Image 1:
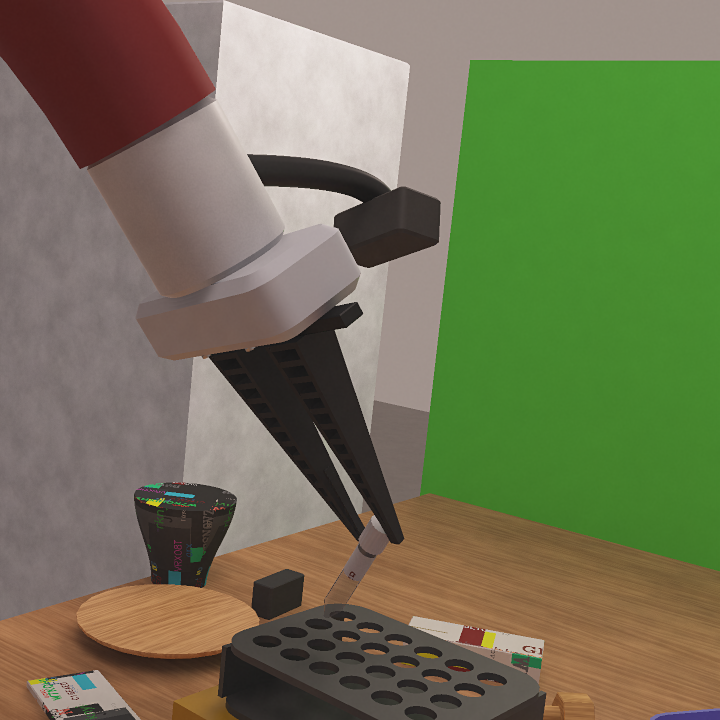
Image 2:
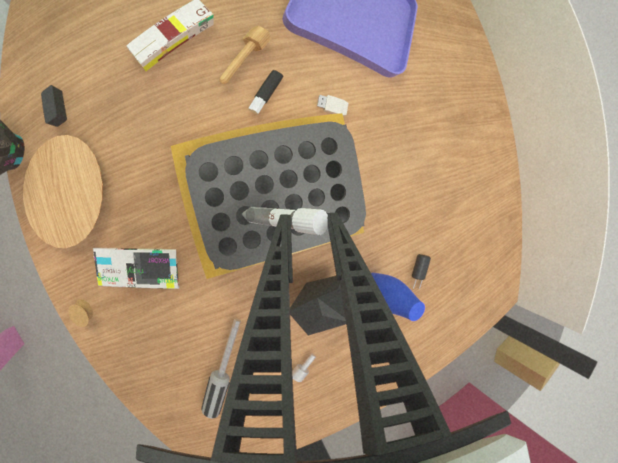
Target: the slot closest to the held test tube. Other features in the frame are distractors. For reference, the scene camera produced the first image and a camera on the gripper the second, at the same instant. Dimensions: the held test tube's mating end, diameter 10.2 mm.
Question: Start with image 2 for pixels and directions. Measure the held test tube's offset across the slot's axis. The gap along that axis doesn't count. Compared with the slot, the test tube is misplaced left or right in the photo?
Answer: Left

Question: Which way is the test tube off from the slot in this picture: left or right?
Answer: left

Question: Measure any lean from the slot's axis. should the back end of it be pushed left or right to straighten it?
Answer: left

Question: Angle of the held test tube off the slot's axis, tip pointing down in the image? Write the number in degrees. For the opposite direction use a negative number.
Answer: 0.8

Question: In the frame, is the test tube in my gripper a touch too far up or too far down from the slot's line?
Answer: up
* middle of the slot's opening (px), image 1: (321, 644)
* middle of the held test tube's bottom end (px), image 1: (326, 616)
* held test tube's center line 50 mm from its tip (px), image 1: (368, 547)
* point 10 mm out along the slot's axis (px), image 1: (323, 625)
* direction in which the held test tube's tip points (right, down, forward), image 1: [-0.41, 0.76, 0.51]
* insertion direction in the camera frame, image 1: [-0.10, 0.99, 0.13]
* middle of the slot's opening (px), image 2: (245, 215)
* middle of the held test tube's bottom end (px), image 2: (243, 214)
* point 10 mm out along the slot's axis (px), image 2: (246, 217)
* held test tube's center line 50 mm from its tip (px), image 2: (297, 219)
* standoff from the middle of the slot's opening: 13.6 mm
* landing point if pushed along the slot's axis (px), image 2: (242, 212)
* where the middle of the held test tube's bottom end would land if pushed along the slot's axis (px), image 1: (323, 642)

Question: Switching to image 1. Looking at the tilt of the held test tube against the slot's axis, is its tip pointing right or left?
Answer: left

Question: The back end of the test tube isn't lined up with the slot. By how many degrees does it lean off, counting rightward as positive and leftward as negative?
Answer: +19.2°

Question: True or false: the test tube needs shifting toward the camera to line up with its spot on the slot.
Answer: True

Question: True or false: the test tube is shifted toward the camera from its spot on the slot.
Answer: False
